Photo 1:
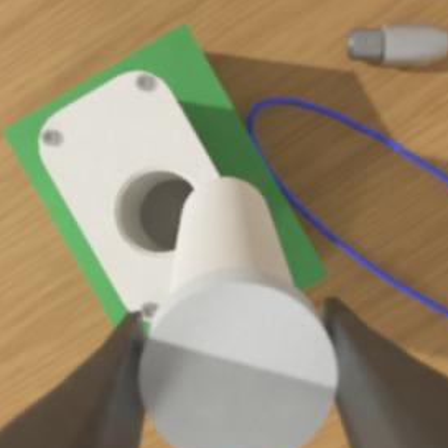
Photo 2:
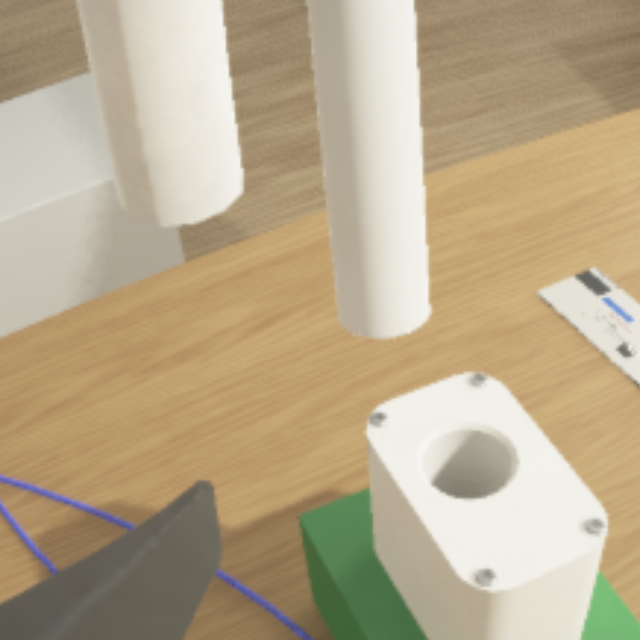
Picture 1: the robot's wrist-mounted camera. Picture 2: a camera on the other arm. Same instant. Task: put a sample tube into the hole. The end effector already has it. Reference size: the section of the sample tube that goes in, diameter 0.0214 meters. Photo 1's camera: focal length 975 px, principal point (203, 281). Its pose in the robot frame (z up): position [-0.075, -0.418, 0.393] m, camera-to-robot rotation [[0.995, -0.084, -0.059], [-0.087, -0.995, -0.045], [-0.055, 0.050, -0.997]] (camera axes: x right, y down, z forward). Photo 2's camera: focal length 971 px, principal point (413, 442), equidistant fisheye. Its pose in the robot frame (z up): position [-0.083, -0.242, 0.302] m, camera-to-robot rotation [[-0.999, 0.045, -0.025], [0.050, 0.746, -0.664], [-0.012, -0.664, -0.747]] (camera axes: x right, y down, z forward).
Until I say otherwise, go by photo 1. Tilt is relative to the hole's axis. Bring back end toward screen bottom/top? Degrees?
Toward screen top, 11°
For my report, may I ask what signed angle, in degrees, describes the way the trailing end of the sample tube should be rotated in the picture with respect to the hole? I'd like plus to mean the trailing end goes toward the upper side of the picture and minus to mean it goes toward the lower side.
+11°
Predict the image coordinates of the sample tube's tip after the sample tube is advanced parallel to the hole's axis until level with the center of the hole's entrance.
(231, 222)
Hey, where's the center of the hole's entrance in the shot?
(160, 211)
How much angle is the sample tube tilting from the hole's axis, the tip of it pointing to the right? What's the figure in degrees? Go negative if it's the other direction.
-3
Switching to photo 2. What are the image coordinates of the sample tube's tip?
(384, 317)
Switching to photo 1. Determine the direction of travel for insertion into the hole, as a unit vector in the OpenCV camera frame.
[0.05, -0.05, 1.00]
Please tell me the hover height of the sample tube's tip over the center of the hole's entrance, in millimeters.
46.8 mm
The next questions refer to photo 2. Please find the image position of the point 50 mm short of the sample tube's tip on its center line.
(368, 113)
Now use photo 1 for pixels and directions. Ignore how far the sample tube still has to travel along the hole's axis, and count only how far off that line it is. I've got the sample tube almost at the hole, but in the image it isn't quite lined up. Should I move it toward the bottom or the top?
top
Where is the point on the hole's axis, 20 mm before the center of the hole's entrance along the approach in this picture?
(152, 209)
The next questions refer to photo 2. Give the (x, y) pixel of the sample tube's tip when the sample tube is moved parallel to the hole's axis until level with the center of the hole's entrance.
(390, 449)
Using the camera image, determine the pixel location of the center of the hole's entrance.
(467, 459)
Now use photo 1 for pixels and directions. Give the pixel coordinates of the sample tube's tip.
(225, 220)
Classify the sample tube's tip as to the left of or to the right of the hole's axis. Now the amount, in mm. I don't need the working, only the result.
right, 20.9 mm
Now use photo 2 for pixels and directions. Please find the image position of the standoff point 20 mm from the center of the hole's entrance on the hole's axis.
(470, 407)
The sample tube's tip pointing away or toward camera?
toward
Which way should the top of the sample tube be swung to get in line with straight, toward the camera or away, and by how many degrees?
Toward the camera, 11°
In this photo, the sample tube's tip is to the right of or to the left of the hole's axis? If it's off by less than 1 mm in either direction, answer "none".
left
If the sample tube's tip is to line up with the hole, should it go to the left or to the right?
right
